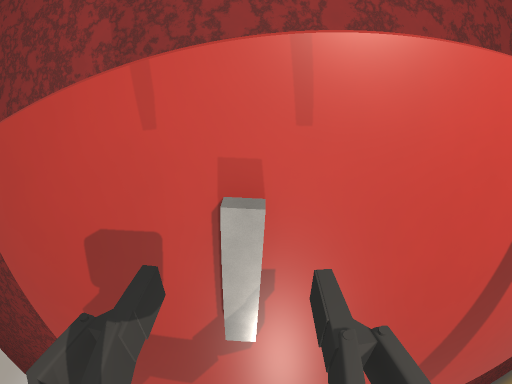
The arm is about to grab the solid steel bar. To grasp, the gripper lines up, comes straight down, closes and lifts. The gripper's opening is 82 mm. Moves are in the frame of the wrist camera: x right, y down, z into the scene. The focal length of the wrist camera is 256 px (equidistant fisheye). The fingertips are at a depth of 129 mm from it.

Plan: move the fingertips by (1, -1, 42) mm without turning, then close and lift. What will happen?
It's held firmly, and lifts cleanly.

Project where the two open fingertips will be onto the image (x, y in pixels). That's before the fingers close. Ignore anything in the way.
(184, 260) and (300, 262)

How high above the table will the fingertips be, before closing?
11 mm
